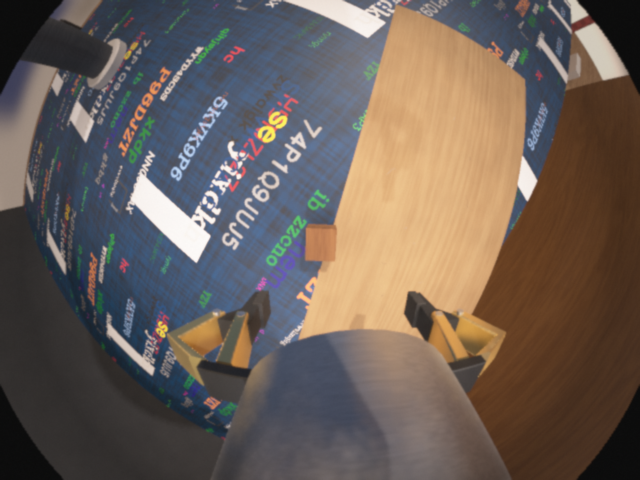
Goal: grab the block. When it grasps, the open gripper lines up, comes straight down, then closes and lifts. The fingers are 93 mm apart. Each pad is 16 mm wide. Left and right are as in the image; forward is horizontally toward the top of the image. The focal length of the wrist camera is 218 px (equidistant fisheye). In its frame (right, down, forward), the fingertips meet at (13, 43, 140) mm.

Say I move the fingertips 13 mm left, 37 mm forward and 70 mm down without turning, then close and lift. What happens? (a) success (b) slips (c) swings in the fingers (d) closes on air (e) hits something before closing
a

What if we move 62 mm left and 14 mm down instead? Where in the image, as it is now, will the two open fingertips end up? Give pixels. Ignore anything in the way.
(202, 287) and (316, 295)

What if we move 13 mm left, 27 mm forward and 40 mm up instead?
(222, 291) and (415, 295)

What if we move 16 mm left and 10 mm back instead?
(250, 312) and (382, 315)

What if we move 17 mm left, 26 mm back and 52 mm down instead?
(267, 298) and (366, 300)

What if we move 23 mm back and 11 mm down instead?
(276, 320) and (396, 320)

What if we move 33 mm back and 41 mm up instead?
(261, 380) and (414, 379)

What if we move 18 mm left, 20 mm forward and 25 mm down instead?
(253, 262) and (375, 264)
